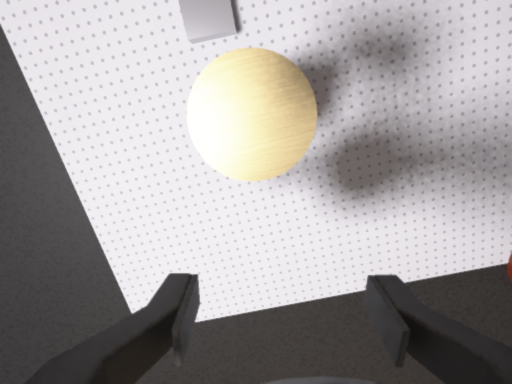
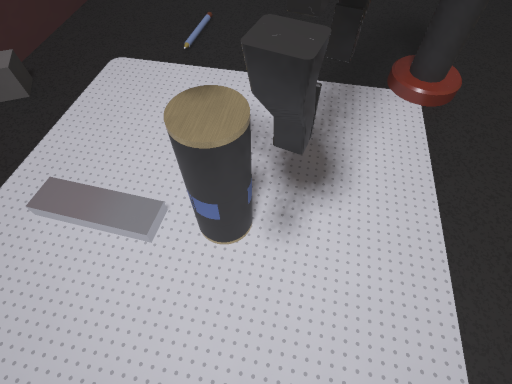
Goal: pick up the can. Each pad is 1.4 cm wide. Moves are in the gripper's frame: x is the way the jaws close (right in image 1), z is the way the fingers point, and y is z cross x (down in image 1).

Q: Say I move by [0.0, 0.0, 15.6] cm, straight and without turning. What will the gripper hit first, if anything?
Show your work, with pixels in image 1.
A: Path of the gripper's tip: [282, 289] to [268, 181]
Height above the table: 15.9 cm to 0.3 cm
After 11.8 cm, the body of the gripper hits the can at [292, 62].
Answer: The can

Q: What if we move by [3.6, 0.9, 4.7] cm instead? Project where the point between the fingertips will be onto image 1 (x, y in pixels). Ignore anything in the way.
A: [339, 249]

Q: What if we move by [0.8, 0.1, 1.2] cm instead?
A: [297, 272]

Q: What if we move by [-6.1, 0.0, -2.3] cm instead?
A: [95, 333]

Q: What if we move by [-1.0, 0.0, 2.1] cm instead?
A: [256, 260]

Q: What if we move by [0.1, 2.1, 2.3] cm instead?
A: [279, 295]

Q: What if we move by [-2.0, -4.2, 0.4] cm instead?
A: [229, 182]

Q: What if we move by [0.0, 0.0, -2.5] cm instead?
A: [288, 341]
